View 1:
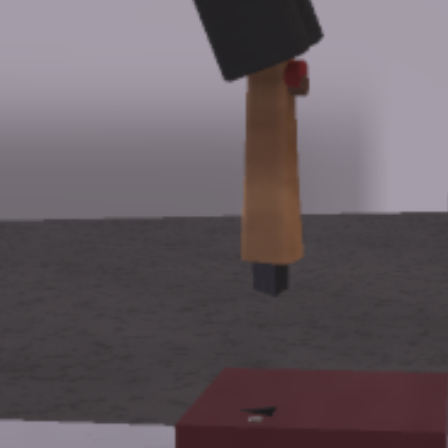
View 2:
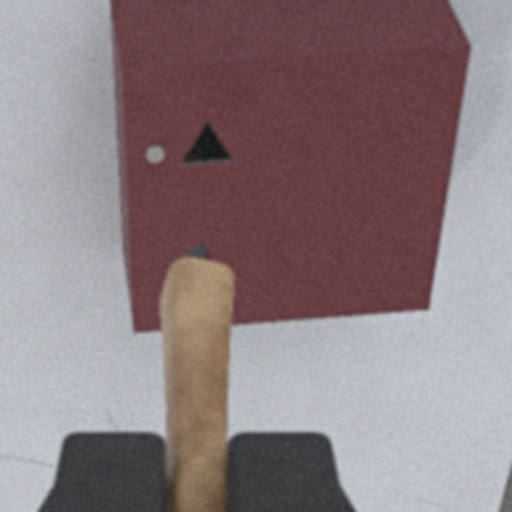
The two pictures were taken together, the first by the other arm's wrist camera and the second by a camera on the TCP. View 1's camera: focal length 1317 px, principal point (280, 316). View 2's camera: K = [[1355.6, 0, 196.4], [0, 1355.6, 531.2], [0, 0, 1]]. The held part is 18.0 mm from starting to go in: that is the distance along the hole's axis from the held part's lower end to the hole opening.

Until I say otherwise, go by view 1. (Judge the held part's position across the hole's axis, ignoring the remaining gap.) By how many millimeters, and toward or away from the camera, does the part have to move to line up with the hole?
3.7 mm away from the camera.
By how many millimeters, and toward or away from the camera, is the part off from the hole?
3.7 mm toward the camera.
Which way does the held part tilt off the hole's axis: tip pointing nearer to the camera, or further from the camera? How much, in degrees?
7° further
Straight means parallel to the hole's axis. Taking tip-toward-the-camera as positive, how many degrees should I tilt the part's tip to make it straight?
7 degrees
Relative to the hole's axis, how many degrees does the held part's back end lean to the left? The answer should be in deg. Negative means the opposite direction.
0
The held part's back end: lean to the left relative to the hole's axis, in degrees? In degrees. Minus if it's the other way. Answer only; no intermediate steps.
0
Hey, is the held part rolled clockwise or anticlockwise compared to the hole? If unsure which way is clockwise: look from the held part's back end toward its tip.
Clockwise
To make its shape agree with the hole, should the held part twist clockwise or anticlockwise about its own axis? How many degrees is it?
14° anticlockwise
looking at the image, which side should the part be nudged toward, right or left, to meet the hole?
left
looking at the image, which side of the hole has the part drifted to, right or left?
right
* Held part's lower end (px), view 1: (272, 291)
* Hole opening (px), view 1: (262, 410)
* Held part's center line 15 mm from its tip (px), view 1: (271, 185)
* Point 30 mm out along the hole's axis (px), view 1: (260, 203)
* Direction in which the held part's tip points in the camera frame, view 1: [0.00, 0.96, 0.28]
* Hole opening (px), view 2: (207, 149)
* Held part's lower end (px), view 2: (196, 260)
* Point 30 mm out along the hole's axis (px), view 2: (244, 313)
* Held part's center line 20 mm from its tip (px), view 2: (196, 388)
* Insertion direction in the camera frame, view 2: [-0.12, -0.74, 0.66]
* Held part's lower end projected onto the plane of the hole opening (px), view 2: (178, 166)
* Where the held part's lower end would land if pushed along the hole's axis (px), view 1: (272, 416)
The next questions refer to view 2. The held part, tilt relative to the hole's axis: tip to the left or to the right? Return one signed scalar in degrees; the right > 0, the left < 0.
+7
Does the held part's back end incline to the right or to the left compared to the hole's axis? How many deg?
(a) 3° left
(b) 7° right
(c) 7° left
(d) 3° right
c
